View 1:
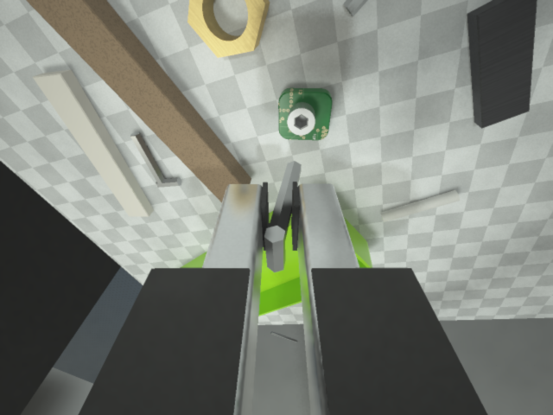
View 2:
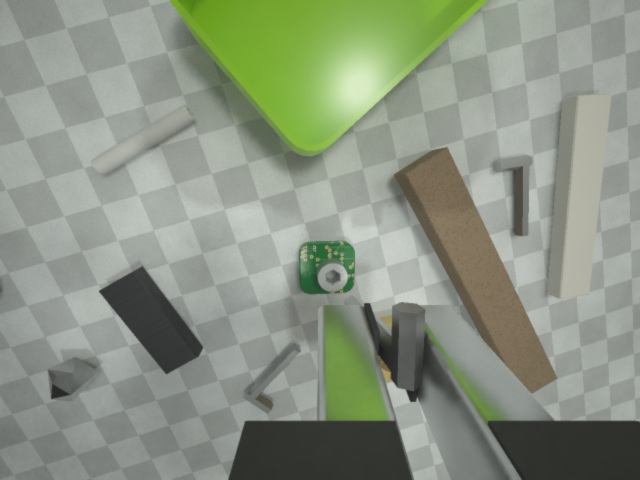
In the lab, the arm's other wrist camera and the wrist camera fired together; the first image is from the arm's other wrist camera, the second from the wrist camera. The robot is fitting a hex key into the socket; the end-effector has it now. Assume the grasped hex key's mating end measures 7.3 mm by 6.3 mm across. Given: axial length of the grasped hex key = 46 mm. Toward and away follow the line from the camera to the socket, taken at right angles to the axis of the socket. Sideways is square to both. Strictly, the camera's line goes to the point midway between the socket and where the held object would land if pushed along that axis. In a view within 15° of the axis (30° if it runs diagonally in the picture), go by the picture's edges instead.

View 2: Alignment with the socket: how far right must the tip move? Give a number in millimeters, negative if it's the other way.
-3
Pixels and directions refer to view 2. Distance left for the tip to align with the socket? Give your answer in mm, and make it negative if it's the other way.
+3
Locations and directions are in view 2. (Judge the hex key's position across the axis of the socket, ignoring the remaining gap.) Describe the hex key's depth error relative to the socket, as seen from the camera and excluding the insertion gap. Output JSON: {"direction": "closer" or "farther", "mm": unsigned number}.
{"direction": "closer", "mm": 3}
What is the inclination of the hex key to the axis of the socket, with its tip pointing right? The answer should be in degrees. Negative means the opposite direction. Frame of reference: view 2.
-7
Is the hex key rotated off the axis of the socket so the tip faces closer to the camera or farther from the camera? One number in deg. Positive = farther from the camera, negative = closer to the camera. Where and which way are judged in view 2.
+1
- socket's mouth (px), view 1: (301, 122)
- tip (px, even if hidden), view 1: (294, 166)
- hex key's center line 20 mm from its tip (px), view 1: (286, 196)
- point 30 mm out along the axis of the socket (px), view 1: (299, 148)
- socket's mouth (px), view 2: (332, 277)
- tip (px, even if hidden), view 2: (352, 303)
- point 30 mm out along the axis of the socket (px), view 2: (342, 302)
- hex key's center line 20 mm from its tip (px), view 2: (371, 326)
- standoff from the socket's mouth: 40 mm
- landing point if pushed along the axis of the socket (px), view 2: (336, 270)
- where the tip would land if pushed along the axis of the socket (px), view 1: (297, 128)
